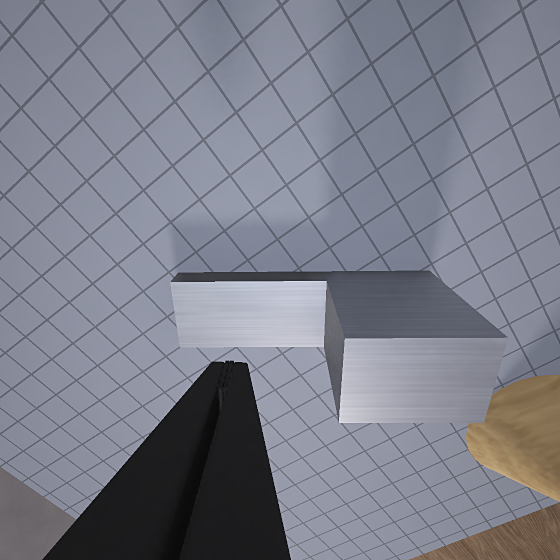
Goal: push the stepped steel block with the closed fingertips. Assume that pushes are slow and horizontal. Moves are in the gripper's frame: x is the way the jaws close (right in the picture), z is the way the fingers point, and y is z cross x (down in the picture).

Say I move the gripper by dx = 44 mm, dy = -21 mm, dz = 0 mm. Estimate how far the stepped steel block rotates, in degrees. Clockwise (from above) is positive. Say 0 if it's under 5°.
6

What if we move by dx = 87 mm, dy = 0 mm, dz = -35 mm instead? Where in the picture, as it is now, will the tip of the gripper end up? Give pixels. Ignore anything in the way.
(522, 468)

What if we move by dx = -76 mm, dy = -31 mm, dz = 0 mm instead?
(8, 300)

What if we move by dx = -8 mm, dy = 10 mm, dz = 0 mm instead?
(210, 398)
